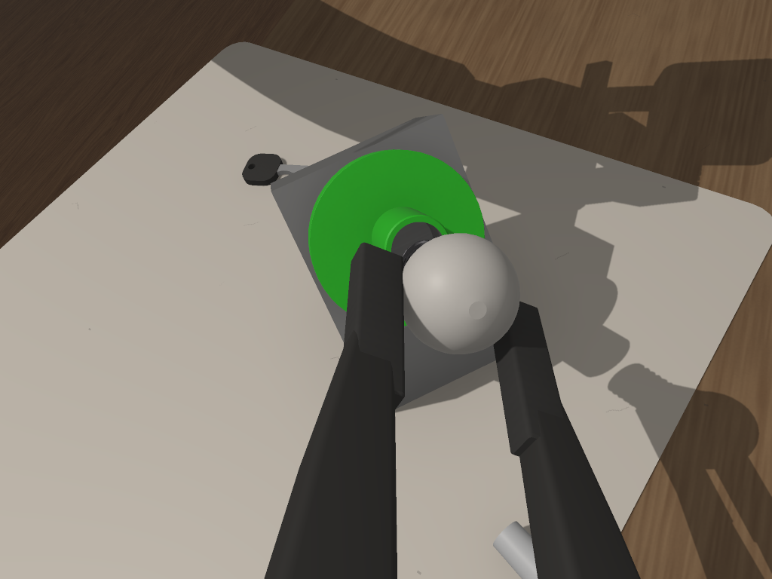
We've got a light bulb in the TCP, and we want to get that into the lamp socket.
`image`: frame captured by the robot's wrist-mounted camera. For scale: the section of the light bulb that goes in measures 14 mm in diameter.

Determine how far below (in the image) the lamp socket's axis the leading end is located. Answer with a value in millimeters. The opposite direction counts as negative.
+2.7
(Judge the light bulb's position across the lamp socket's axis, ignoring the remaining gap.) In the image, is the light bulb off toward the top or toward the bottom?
Bottom
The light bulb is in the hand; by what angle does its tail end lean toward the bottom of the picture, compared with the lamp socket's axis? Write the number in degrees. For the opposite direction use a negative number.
+1.5
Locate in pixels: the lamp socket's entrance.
(418, 249)
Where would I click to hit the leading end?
(424, 264)
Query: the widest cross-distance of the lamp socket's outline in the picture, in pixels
55 px
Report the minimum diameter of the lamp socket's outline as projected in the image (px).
53 px
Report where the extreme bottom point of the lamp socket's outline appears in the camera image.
(418, 276)
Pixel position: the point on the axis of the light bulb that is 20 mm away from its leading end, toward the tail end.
(445, 282)
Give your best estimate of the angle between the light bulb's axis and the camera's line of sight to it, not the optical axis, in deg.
18.7 degrees
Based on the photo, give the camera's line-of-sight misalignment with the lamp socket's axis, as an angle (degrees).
16.0 degrees
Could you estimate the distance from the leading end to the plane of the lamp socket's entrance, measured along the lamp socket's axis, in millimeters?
8.5 mm
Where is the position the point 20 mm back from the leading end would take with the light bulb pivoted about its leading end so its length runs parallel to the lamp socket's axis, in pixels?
(444, 280)
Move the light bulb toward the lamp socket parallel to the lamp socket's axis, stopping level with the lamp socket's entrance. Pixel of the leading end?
(417, 259)
